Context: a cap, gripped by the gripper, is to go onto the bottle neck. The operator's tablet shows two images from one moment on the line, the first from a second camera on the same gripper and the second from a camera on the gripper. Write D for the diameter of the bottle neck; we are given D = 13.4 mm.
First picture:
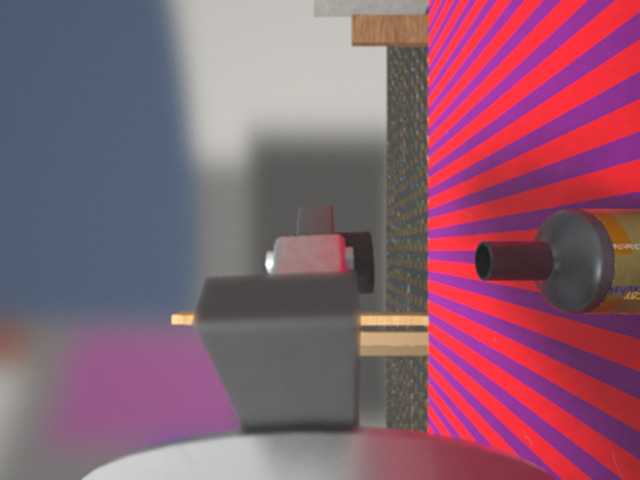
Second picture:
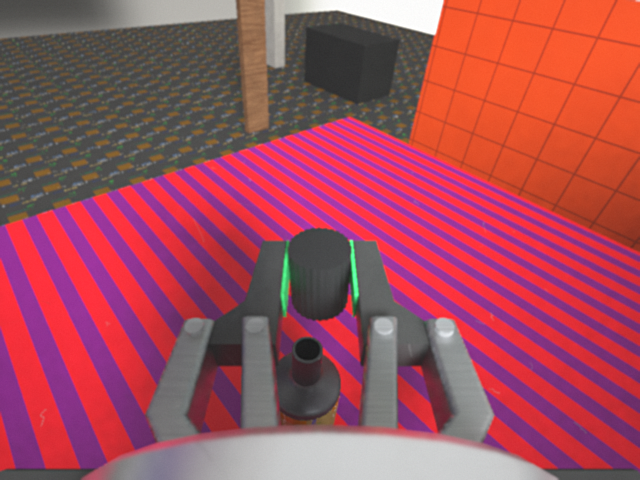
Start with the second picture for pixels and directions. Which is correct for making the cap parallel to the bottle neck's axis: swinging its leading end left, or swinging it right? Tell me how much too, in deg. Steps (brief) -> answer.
Leading end at [319, 298]
20 mm back along its center line: [319, 256]
If it were straight, that would be at [323, 256]
The difference has a component of 3.9 px left
At about 3.17 px/mm, that's 3.9 / 3.17 = 1.2 mm
Its rear end leans asin(1.2 / 20) = 3° that way, so its leading end points right
So: left, 3 deg
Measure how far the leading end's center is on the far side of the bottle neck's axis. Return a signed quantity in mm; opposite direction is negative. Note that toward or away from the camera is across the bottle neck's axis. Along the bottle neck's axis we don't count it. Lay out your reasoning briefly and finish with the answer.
The second picture: leading end at [319, 298], bottle neck at [307, 349]
The first picture: leading end at [370, 262], bottle neck at [482, 260]
Let g be the gap along the axis, d the offset away from the second picture's camera, and s the offset to the right in the second picture
s ≈ 3.0 mm
In the second picture it looks 17.5 mm out along the axis: 0.54 g + 0.84 d - 0.01 s = 17.5
In the first picture it looks 32.6 mm out along the axis: 0.91 g + 0.28 d - 0.3 s = 32.6
Solving: g = 37.9 mm, d = -3.5 mm
So: -3.5
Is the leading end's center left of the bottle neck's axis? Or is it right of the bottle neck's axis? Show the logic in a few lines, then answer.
Leading end at [319, 298], bottle neck at [307, 349]
Gap along the axis ≈ 37.8 mm
Pushed straight on, it lands at [314, 357]
Its miss has a component of 7.0 px right
Scale that way ≈ 2.36 px/mm
Offset = 7.0 / 2.36 = 3.0 mm
So: right
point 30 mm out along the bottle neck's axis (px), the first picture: [392, 260]
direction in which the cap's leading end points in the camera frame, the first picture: [1.00, -0.04, -0.04]
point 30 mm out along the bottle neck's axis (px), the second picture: [310, 303]
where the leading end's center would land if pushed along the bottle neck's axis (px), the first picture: [489, 262]
